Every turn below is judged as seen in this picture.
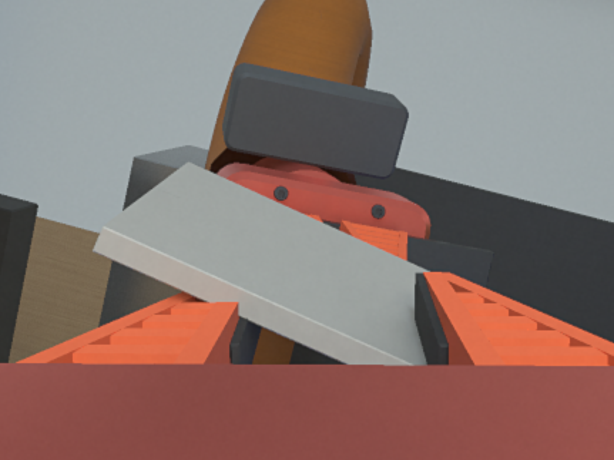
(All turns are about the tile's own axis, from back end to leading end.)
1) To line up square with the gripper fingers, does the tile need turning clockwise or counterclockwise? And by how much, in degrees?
25 degrees counterclockwise
